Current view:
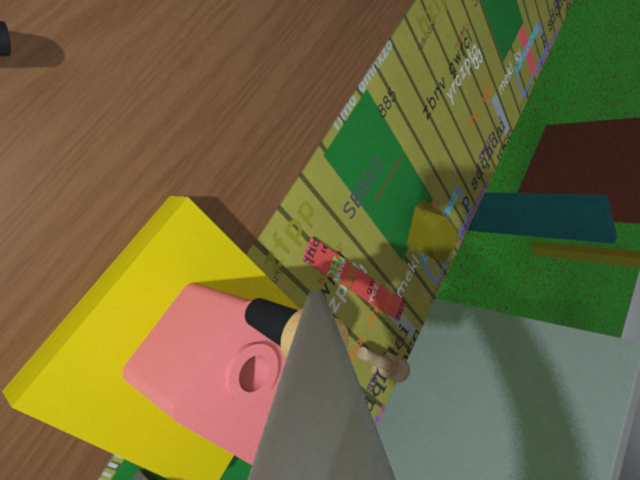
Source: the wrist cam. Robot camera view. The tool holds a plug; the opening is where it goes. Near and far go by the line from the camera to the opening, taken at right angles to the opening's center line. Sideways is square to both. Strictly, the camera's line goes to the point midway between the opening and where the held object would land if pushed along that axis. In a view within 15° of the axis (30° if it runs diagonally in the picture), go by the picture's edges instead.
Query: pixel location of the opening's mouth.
(254, 373)

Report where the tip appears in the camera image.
(256, 311)

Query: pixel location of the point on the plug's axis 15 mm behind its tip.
(283, 325)

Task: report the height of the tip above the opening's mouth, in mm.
2.1

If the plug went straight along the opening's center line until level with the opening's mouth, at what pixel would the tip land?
(253, 310)

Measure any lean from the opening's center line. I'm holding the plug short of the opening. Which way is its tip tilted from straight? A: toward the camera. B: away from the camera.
A

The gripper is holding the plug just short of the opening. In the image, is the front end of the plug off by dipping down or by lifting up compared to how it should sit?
up

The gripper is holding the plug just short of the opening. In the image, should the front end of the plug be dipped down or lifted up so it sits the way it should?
down

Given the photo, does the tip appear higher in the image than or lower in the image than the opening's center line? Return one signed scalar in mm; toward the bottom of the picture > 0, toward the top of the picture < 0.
-20.6

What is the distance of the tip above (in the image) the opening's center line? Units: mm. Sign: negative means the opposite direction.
20.6

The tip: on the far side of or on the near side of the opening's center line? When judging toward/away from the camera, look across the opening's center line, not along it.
Near side

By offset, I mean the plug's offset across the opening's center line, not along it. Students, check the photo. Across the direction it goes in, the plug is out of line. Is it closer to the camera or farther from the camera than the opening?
Closer

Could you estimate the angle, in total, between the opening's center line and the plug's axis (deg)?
6
